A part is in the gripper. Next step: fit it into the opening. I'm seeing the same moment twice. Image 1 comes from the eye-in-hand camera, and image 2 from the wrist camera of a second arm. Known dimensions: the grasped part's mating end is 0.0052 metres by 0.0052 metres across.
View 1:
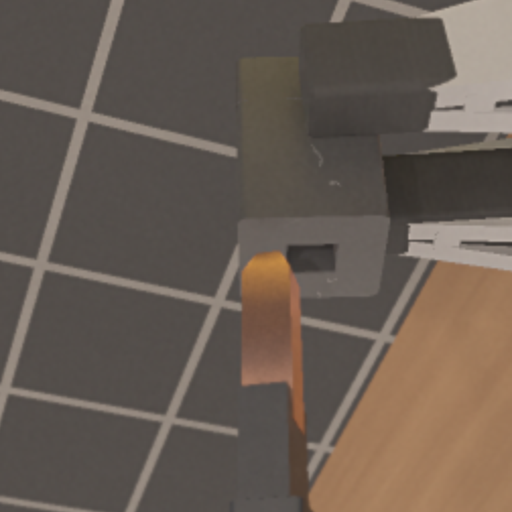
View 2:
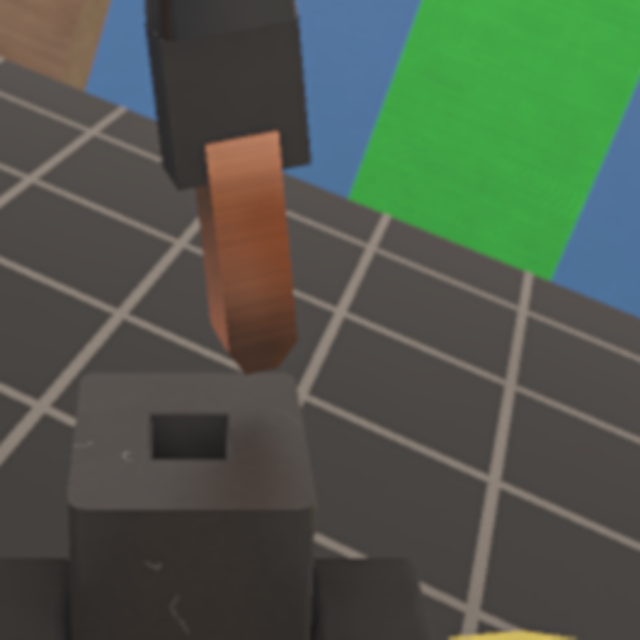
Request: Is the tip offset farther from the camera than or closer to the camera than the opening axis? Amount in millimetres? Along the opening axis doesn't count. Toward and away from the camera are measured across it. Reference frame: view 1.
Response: 5.3 mm closer
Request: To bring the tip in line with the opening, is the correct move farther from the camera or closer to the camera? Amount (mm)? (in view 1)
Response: 5.3 mm farther
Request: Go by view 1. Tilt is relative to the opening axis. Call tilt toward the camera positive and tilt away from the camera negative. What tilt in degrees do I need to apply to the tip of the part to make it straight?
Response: -6°
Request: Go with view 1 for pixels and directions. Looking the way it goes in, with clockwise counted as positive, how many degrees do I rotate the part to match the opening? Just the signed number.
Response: +13
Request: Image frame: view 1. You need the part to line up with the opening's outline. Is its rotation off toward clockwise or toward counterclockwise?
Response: It's off toward counterclockwise.
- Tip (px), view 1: (270, 257)
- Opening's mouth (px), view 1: (311, 259)
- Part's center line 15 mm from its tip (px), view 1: (272, 390)
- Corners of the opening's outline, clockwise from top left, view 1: (287, 245), (337, 244), (335, 272), (286, 273)
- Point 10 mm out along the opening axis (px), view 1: (316, 337)
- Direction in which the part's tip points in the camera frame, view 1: [-0.01, -0.84, 0.54]
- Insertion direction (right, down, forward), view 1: [-0.03, -0.78, 0.63]
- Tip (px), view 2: (257, 363)
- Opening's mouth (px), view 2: (189, 435)
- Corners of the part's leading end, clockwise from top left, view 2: (236, 359), (267, 351), (278, 368), (245, 375)
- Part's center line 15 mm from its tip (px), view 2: (237, 178)
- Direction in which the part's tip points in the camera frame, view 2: [0.11, 0.95, 0.29]
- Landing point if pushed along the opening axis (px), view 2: (256, 397)
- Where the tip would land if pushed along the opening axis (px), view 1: (269, 234)
